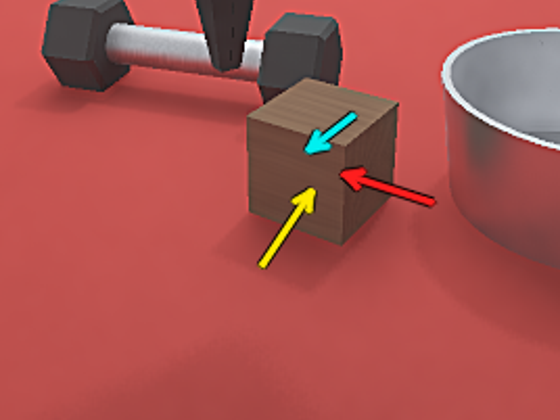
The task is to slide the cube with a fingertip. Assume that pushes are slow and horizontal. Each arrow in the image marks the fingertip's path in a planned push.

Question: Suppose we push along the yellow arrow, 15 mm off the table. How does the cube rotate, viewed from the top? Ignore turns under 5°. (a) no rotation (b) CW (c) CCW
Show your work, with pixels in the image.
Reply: The push goes from (262, 265) to (311, 191).
In the image, it goes mostly up.
The center of mass is at (323, 157). Projected to the push's height, it's at (322, 175).
The push's line passes through the center of mass.
Pushing up, through the center of mass, slides it with almost no turn.
Answer: a
